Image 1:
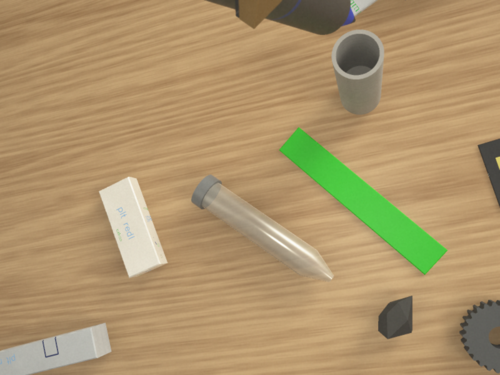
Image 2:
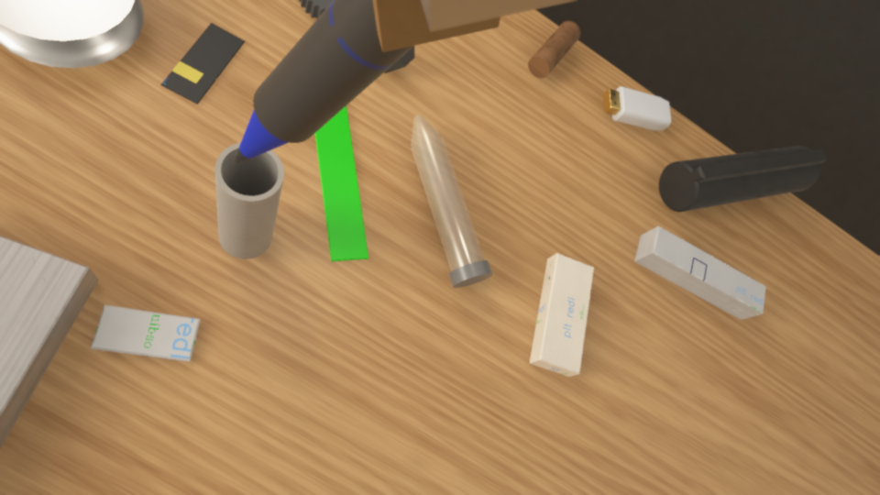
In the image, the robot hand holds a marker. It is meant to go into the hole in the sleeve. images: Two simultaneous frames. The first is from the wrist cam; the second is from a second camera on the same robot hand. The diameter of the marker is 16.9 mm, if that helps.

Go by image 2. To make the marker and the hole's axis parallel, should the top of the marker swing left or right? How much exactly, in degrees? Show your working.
Leading end at (237, 160)
50 mm back along its center line: (327, 70)
If it were straight, that would be at (240, 48)
The difference has a component of 89.2 px right
At about 4.84 px/mm, that's 89.2 / 4.84 = 18.4 mm
Its top leans asin(18.4 / 50) = 22° that way, so its leading end points left
So: Left, 22 degrees

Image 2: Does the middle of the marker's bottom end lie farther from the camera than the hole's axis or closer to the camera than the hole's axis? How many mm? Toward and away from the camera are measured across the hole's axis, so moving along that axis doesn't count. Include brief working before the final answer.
Image 2: leading end at (237, 160), hole at (250, 171)
Image 1: leading end at (353, 20), hole at (357, 54)
Let g be the gap along the axis, d the offset away from image 2's camera, and s the offset to the right in image 2
s ≈ -3.8 mm
In image 2 it looks 2.6 mm out along the axis: 0.45 g + 0.89 d + 0.02 s = 2.6
In image 1 it looks 12.4 mm out along the axis: 0.36 g - 0.73 d - 0.59 s = 12.4
Solving: g = 16.9 mm, d = -5.6 mm
So: Closer, 5.6 mm

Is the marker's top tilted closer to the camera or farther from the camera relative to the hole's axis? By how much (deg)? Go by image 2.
Farther, 1 degree
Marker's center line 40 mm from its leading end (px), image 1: (312, 1)
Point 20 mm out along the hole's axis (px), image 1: (356, 34)
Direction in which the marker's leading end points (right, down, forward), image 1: [0.49, -0.17, 0.85]
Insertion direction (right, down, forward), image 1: [0.25, 0.09, 0.96]
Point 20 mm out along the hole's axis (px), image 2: (252, 139)
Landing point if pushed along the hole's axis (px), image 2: (236, 186)
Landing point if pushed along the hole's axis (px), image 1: (354, 38)

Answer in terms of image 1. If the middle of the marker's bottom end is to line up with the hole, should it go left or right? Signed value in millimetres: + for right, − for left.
+0.6
